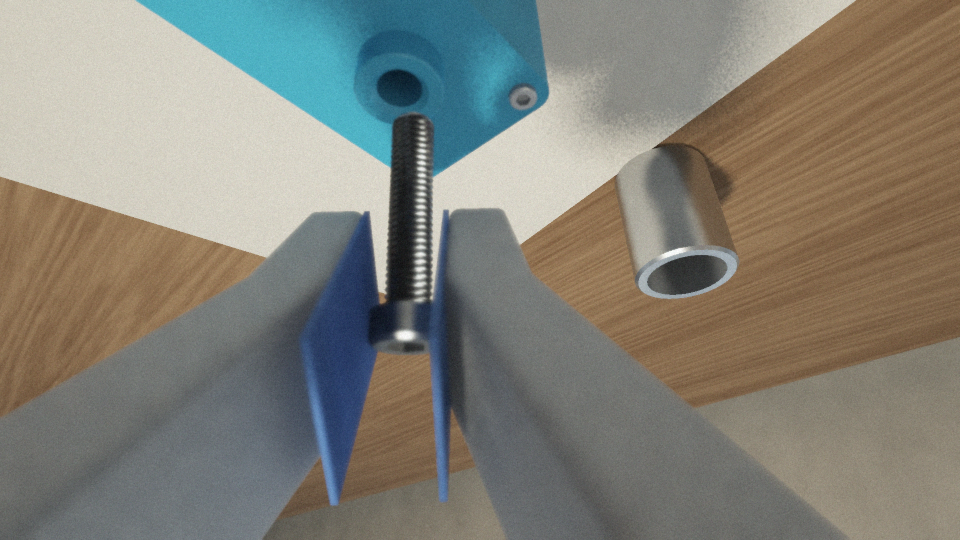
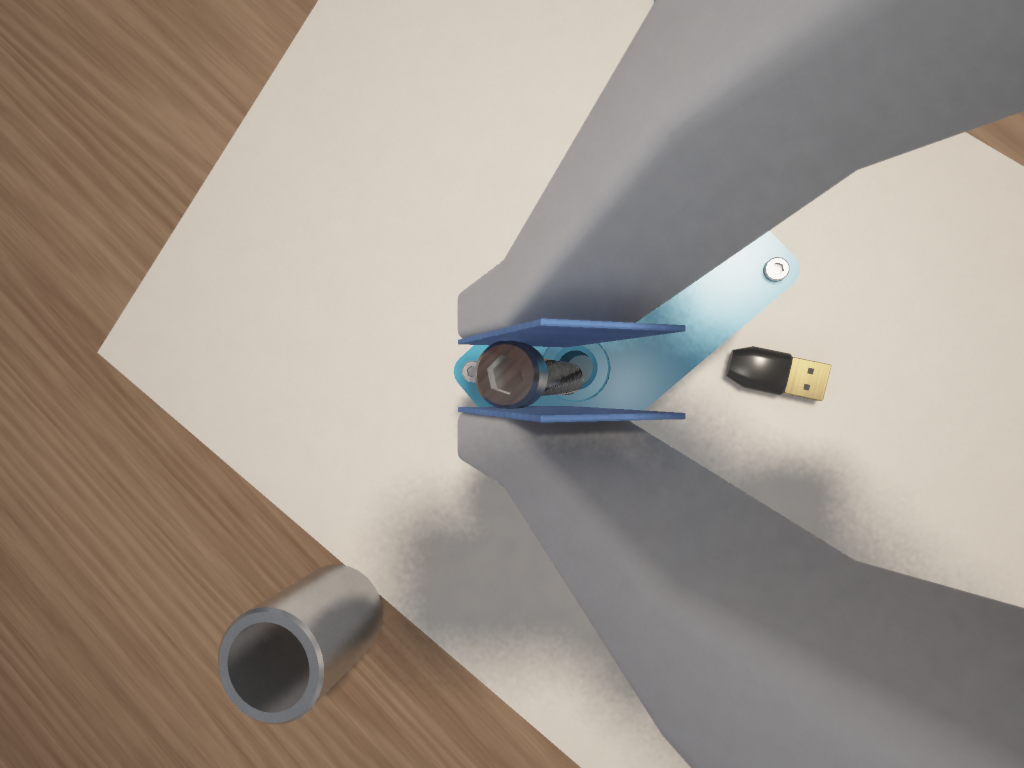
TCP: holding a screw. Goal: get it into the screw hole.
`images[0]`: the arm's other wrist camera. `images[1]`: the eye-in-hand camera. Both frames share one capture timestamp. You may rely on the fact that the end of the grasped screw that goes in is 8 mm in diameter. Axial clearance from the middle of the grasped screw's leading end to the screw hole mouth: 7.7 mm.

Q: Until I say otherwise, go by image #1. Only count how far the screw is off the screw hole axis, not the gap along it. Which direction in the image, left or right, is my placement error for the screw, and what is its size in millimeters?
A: Right, 3.0 mm
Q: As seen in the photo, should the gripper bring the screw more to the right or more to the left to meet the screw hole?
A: It should bring it more to the left.
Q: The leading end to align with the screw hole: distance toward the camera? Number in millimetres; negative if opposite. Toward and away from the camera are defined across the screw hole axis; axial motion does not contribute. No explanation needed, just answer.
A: +0.4
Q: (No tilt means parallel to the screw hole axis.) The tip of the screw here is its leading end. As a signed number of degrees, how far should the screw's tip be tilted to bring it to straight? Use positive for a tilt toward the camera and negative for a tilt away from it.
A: -10°
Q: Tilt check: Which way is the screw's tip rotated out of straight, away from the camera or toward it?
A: The tip is rotated 10° toward the camera.
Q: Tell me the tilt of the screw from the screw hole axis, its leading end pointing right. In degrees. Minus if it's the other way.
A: -1
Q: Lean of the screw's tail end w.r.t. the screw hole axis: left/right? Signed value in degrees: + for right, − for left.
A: +1
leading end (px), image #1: [413, 124]
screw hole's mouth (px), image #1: [399, 93]
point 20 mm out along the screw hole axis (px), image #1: [393, 169]
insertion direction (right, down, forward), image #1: [-0.03, -0.85, 0.53]
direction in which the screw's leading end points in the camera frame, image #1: [-0.02, -0.93, 0.38]
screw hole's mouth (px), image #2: [574, 367]
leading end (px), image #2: [568, 378]
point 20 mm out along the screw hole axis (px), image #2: [567, 365]
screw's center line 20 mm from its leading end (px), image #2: [543, 377]
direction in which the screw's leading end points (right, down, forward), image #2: [0.36, 0.00, 0.93]
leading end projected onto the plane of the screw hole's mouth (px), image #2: [571, 379]
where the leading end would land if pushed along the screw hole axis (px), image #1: [414, 96]
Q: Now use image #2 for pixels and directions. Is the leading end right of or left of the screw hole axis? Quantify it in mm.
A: 0.9 mm left
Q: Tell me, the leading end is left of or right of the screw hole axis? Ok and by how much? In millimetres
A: 0.9 mm left
